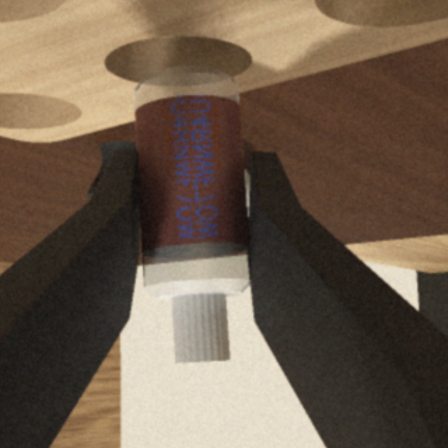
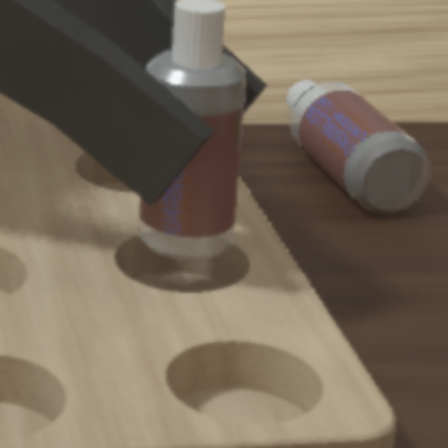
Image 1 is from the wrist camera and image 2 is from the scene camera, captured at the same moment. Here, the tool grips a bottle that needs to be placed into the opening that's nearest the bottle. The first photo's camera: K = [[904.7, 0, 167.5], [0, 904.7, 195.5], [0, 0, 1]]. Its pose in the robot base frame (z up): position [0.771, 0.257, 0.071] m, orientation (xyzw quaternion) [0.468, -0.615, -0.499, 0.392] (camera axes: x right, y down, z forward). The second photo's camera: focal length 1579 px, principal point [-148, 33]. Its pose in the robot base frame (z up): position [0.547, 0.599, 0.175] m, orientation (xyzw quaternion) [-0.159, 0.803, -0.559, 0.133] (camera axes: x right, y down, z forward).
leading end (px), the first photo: [185, 79]
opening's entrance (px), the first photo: [178, 63]
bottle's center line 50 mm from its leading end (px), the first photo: [201, 342]
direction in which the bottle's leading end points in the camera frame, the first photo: [-0.06, -0.98, 0.19]
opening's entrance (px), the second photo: [181, 260]
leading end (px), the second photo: [185, 243]
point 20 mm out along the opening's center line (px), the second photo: [184, 175]
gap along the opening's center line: 3.4 mm
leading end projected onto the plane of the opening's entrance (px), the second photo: [184, 257]
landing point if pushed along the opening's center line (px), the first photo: [184, 63]
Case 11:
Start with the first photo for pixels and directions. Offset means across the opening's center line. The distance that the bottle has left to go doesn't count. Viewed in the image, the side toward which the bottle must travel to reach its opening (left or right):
Left
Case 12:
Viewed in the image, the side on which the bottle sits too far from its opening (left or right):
Right
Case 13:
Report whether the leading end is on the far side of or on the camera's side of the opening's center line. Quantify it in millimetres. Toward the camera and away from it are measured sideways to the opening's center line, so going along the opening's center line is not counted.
0.0 mm
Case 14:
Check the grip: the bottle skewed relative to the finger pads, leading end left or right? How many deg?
left, 4.7 degrees
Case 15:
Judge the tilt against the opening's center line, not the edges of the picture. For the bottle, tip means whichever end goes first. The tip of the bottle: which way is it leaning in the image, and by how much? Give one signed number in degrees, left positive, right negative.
2.4°
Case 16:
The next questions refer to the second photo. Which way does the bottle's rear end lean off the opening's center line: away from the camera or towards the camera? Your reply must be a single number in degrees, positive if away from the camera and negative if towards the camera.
2.0
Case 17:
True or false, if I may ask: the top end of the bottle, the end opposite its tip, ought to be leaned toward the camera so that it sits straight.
True
